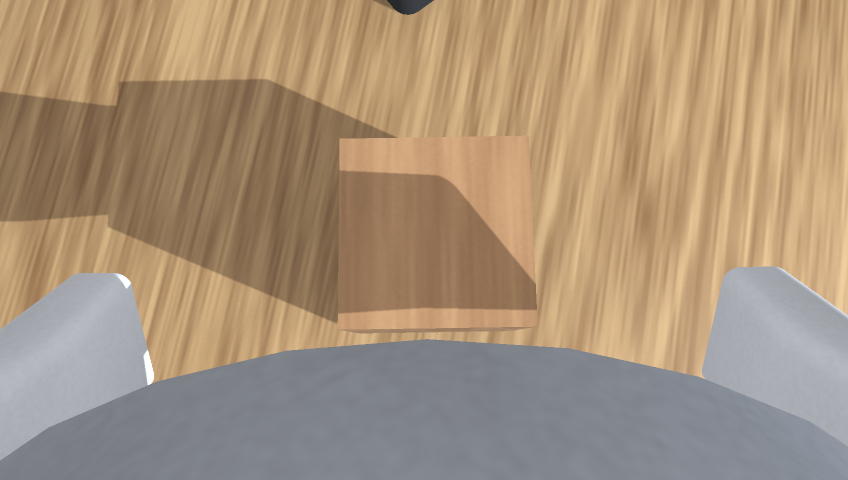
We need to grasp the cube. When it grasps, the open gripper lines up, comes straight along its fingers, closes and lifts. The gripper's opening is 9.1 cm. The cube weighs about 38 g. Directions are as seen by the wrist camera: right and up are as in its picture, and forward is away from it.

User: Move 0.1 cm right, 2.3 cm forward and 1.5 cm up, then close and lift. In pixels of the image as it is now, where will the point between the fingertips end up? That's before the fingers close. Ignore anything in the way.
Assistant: (429, 238)

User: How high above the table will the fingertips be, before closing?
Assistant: 4.3 cm

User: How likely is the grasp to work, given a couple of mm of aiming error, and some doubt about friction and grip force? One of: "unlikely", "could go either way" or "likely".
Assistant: could go either way

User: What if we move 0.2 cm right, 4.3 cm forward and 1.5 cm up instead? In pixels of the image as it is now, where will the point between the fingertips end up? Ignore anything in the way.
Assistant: (436, 236)

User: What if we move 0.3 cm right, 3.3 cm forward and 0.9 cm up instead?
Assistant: (441, 265)

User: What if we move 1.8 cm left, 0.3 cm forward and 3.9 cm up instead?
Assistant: (317, 93)

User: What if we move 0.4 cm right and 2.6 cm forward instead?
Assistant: (445, 309)
